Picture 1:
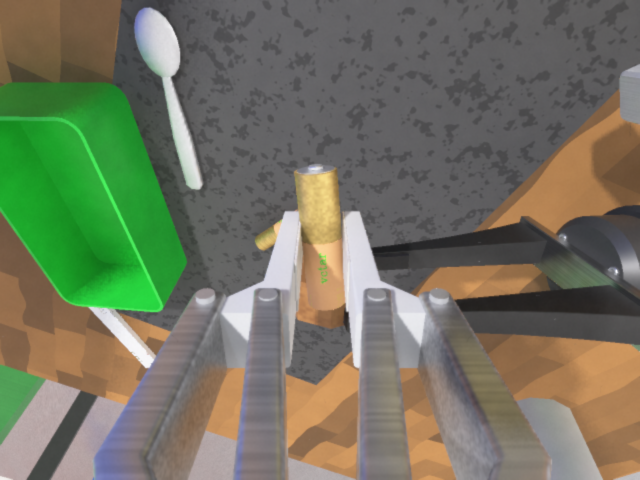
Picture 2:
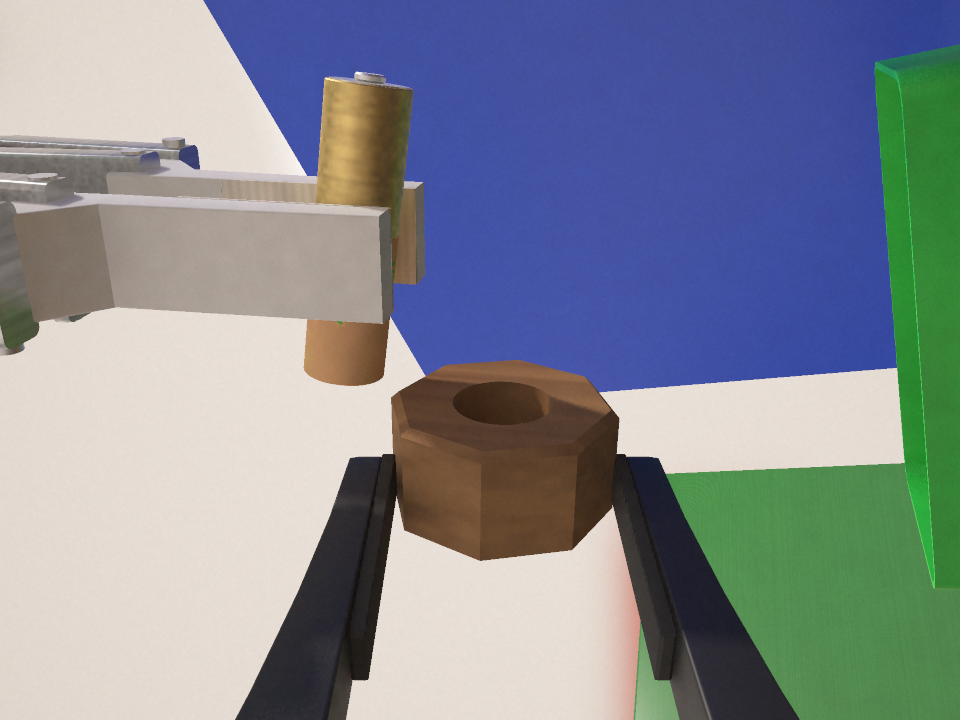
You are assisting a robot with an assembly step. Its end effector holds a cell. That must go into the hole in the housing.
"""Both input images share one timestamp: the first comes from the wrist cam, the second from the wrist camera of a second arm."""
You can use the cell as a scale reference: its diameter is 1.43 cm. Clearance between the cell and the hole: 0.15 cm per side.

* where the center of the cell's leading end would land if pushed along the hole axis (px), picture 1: (327, 305)
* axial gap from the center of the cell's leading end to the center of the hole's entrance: 1.9 mm

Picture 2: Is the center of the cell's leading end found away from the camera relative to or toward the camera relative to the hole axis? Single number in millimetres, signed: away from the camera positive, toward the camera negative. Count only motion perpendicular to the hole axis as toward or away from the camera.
9.9

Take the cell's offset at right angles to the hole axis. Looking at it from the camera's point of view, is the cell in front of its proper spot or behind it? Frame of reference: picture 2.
behind
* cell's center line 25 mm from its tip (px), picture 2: (356, 235)

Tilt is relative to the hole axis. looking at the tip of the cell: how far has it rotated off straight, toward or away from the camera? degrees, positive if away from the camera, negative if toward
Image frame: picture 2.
-3°

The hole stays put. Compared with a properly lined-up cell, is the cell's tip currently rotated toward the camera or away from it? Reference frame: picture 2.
The tip is rotated 3° toward the camera.
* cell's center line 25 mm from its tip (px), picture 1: (321, 239)
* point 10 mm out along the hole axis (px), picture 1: (332, 244)
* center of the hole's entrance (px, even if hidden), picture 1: (332, 264)
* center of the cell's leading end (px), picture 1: (327, 301)
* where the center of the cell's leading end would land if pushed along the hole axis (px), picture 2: (344, 381)
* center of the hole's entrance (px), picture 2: (502, 402)

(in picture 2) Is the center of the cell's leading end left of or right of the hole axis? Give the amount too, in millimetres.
27.7 mm left

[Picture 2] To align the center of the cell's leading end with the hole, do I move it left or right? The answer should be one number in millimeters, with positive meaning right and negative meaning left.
27.7
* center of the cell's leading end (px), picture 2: (344, 372)

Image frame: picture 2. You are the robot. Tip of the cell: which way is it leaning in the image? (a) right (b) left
b

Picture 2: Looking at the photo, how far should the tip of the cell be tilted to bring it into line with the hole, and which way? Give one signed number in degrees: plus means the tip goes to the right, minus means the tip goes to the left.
7°
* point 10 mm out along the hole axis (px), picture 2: (503, 348)

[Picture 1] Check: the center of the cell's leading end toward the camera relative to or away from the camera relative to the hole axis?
toward

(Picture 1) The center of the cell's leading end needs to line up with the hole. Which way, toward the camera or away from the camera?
away
